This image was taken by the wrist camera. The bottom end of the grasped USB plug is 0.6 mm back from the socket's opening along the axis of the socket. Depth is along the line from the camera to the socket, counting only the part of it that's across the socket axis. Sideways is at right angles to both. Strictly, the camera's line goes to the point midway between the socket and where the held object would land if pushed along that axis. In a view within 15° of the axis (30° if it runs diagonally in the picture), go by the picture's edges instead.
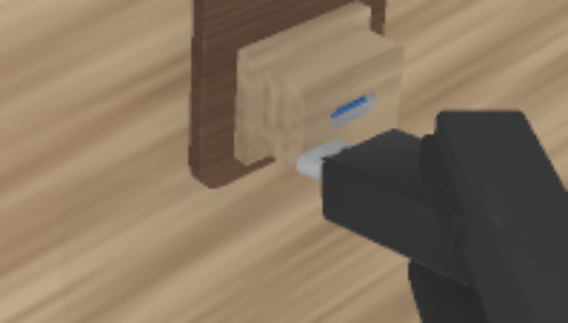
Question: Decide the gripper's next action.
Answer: Swing the grasped USB plug's back end 7° toward the bottom of the picture and 5° further from the camera, pivoting on its leading end. Twist it 2° anticlockwise, as seen from its back end. Move the grasped USB plug 7 mm toward the top of the picture and 3 mm further from the camera. Then push it straight in.

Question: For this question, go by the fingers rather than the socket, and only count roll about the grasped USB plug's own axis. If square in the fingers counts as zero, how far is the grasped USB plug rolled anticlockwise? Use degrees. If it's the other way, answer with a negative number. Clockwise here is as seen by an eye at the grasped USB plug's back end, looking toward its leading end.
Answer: -2

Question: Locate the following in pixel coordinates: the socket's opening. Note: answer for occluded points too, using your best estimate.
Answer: x=353, y=110

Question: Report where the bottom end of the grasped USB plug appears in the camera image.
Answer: x=317, y=155

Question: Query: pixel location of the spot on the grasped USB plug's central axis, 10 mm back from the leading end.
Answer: x=376, y=179

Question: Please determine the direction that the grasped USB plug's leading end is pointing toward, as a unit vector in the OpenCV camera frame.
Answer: [-0.62, -0.18, 0.77]

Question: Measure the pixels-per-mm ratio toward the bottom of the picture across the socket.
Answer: 7.6

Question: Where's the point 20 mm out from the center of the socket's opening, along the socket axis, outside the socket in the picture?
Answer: x=474, y=180

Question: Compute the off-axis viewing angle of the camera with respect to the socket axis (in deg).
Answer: 56

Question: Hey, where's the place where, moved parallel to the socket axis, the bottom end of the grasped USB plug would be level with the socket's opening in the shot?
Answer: x=314, y=152

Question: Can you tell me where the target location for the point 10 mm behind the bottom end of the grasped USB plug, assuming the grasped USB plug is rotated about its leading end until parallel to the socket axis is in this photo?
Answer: x=375, y=190

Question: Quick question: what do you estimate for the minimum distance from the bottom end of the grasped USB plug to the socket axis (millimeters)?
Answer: 8
